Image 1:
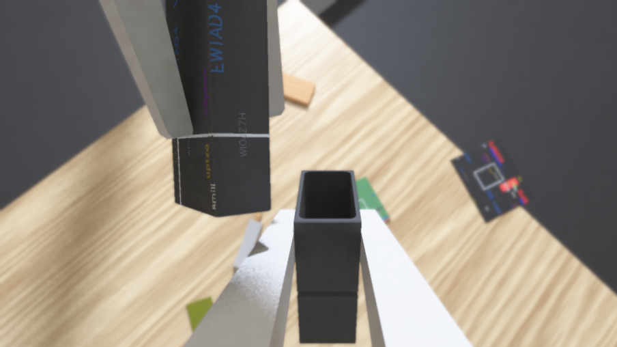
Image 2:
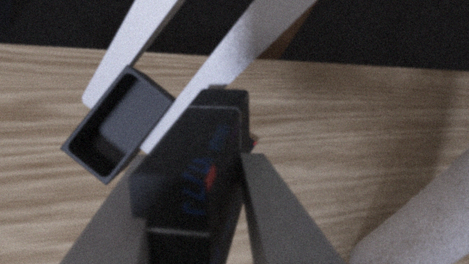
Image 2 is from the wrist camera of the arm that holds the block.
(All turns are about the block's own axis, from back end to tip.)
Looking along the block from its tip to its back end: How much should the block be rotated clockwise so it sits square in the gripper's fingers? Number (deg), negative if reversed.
-2

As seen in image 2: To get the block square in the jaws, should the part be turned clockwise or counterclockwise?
clockwise

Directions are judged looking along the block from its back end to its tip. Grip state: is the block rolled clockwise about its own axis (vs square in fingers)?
no
